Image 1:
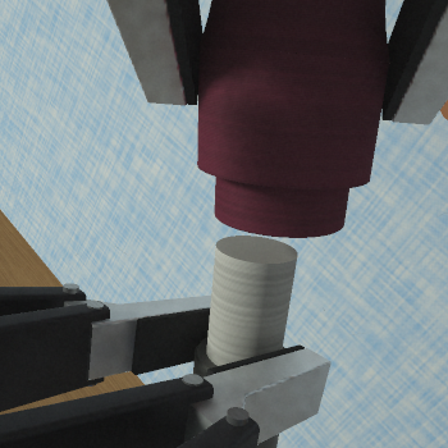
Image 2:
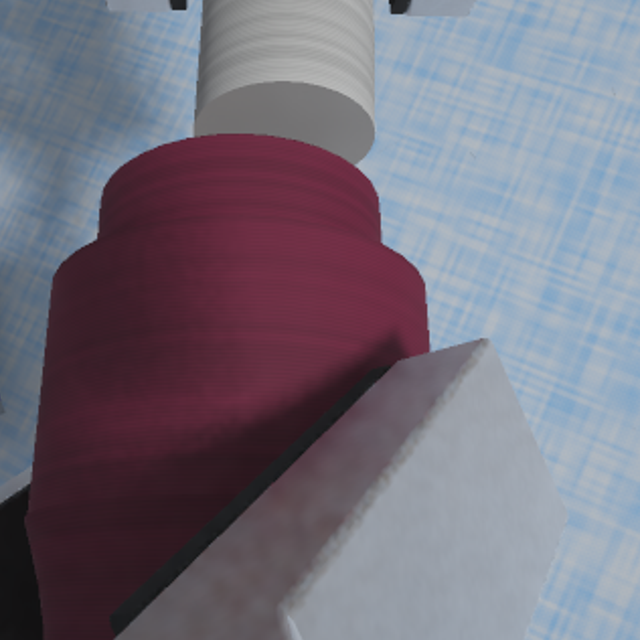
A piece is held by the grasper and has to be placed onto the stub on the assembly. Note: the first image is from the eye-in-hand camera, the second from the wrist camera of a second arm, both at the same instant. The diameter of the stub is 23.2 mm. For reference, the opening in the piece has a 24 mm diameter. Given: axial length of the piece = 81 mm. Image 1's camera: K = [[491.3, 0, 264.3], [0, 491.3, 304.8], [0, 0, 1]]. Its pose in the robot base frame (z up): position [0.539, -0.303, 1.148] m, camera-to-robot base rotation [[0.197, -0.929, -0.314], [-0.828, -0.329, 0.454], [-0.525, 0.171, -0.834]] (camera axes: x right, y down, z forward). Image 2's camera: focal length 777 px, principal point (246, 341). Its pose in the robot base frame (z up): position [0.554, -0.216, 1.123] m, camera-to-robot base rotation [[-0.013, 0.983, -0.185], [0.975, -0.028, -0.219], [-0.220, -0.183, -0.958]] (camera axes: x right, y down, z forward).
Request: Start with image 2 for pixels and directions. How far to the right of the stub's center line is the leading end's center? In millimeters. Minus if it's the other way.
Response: -5.1
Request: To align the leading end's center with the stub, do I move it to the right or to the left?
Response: Right
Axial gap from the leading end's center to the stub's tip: 10.2 mm
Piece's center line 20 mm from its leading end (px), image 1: (286, 140)
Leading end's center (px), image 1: (279, 218)
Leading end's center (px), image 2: (240, 214)
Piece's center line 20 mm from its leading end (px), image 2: (238, 364)
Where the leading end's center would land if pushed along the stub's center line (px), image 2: (243, 144)
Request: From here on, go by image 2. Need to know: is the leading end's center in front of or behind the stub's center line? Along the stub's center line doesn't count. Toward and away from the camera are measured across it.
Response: Behind
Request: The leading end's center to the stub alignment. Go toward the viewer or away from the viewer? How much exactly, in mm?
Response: 1.8 mm toward
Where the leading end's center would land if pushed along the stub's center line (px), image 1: (274, 253)
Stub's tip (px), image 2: (283, 138)
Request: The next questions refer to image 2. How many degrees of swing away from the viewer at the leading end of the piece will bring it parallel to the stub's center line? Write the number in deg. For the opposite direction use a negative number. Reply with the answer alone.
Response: -2
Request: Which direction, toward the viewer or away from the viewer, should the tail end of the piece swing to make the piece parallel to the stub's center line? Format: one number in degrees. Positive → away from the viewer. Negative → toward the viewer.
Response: 2
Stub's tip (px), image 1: (257, 248)
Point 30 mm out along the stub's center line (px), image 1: (271, 137)
